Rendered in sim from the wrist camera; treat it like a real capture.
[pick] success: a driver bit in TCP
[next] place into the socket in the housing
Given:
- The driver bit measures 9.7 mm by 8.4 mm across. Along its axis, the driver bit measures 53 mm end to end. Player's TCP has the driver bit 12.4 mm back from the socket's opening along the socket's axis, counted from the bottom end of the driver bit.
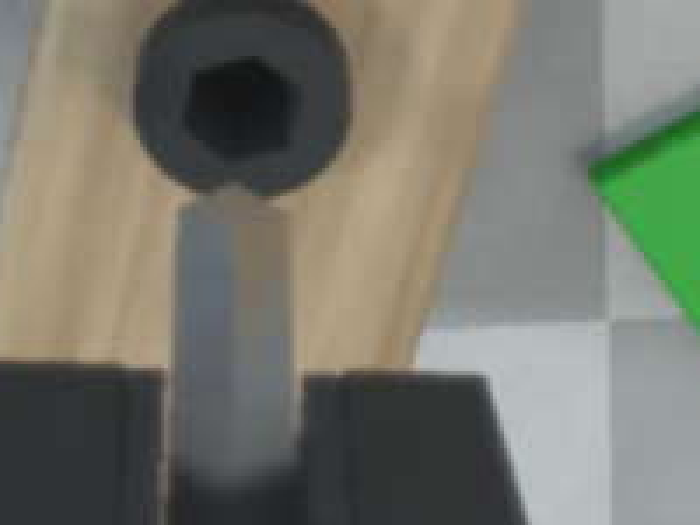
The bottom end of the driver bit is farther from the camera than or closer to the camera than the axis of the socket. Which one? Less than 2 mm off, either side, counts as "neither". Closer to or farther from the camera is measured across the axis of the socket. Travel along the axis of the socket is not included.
farther
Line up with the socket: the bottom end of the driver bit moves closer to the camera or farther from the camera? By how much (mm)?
3.3 mm closer
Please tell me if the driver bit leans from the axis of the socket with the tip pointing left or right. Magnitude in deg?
0°
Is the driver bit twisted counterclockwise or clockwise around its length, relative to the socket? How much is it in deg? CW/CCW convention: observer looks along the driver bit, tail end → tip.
11° counterclockwise
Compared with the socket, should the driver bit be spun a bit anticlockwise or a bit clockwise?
clockwise
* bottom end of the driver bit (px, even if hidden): (232,232)
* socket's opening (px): (242,109)
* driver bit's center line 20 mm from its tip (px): (231,398)
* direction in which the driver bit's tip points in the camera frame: [0.04, -0.45, 0.89]
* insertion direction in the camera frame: [0.04, -0.45, 0.89]
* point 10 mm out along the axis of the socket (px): (242,178)
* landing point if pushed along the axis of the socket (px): (232,145)
